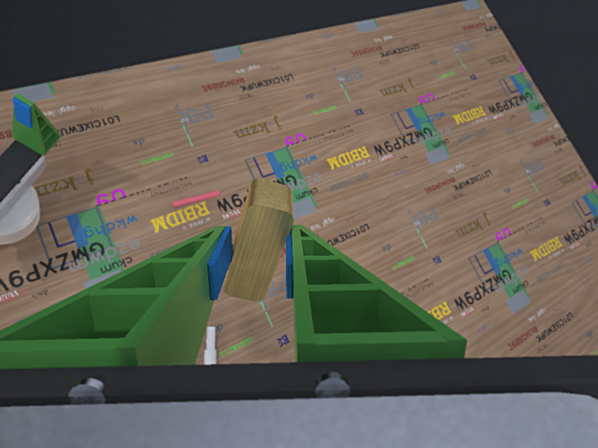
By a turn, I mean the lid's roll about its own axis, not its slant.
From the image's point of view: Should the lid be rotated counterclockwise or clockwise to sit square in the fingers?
Counterclockwise
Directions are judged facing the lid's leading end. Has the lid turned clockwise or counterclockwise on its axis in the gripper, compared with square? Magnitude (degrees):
Counterclockwise, 18.2 deg
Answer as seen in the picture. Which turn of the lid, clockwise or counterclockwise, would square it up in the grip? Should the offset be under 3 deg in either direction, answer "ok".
Counterclockwise
